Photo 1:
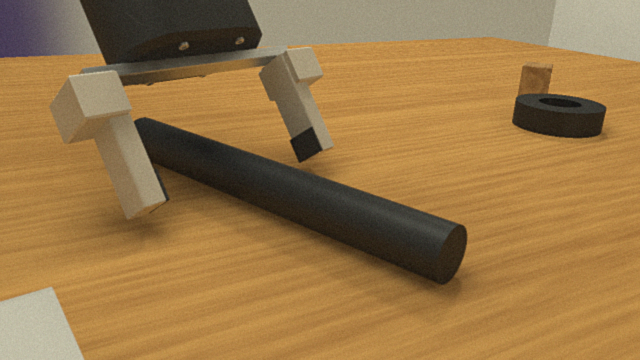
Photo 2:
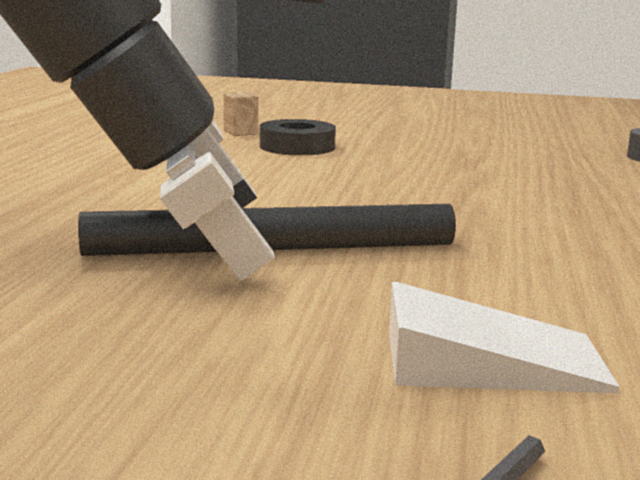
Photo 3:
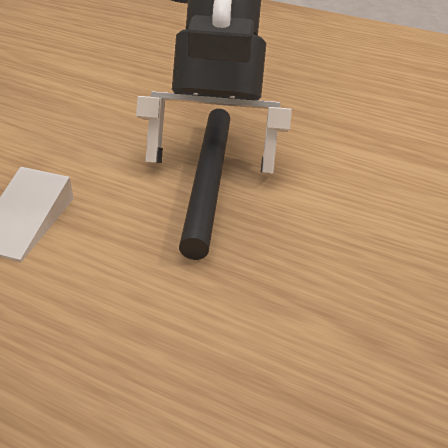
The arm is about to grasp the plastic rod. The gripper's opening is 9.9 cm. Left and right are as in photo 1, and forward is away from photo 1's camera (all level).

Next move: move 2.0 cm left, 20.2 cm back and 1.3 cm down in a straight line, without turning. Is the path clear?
No.
